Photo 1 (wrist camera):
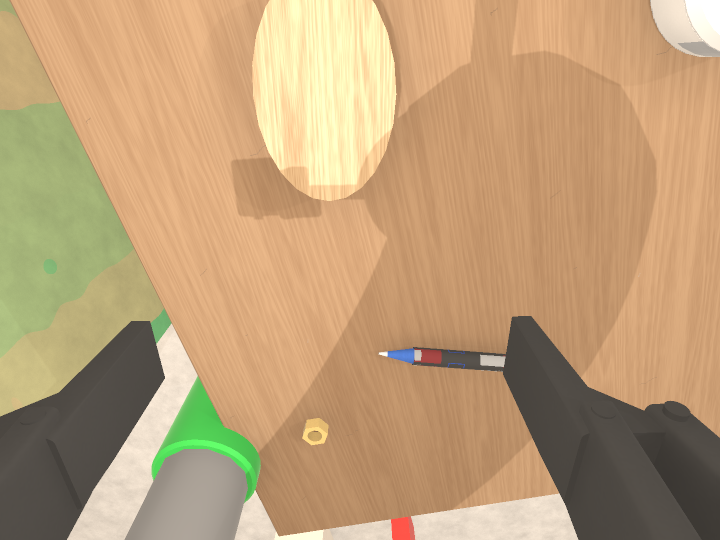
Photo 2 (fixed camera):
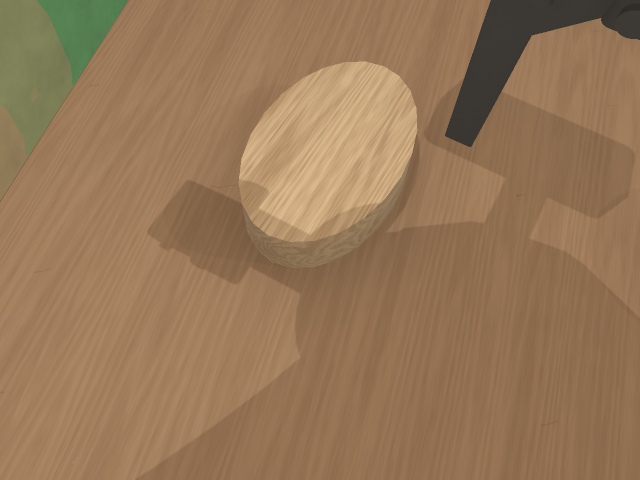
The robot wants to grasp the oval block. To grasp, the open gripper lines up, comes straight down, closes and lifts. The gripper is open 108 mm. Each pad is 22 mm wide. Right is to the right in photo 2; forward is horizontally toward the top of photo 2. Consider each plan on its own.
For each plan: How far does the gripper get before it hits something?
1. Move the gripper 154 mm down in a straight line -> All the way
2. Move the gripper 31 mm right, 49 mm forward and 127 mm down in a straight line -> All the way
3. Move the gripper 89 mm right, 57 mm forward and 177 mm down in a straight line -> About 160 mm
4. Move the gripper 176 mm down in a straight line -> About 166 mm
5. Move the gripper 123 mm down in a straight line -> All the way
